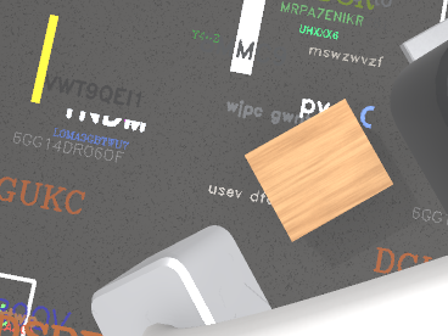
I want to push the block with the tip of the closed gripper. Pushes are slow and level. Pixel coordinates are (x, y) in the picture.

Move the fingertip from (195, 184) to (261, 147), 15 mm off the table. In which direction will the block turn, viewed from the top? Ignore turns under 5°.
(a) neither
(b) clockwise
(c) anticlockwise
b
